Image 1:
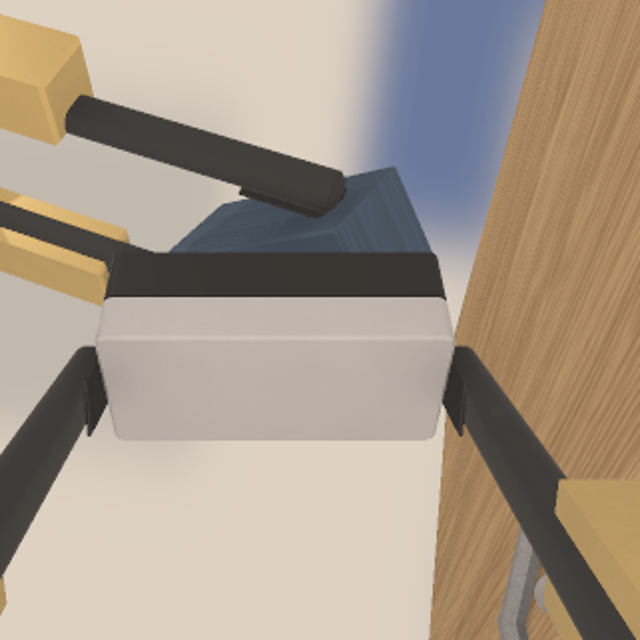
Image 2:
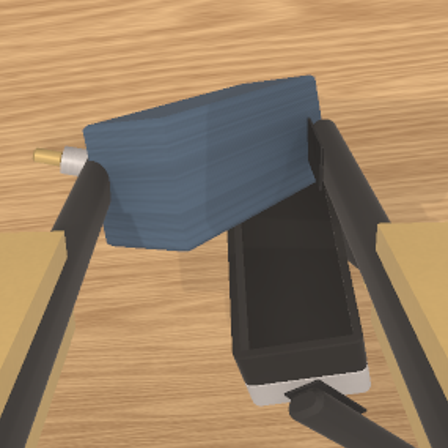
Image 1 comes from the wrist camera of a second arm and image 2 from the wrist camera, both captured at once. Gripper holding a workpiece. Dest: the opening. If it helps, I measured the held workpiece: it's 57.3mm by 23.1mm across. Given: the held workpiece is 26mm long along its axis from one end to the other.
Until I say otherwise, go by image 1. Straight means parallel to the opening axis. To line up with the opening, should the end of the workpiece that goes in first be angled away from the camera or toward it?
toward
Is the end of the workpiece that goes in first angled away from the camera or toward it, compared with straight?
away
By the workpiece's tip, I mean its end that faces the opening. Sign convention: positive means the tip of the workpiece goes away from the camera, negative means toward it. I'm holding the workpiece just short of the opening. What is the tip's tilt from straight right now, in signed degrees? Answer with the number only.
2
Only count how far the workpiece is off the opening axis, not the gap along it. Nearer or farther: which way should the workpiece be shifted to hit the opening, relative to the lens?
Nearer
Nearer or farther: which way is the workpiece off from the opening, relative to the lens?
Farther
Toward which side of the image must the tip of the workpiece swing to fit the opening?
Right
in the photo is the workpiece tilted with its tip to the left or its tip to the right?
left
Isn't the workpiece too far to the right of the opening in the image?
No
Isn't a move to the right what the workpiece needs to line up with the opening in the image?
Yes
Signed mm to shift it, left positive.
-2.9 mm
